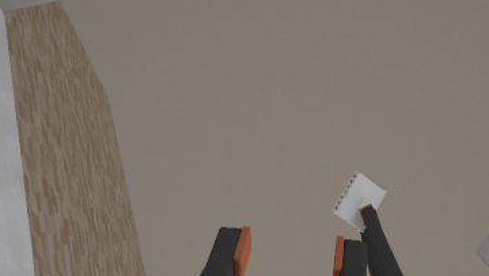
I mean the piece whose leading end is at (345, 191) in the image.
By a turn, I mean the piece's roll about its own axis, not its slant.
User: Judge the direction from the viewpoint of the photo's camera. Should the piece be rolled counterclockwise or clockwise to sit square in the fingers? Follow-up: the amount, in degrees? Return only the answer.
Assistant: 17° clockwise
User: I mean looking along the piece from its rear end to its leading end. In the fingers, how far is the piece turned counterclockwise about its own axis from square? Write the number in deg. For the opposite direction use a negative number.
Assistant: -17
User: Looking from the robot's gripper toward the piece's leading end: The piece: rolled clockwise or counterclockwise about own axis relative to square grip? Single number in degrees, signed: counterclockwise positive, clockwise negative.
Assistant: -17
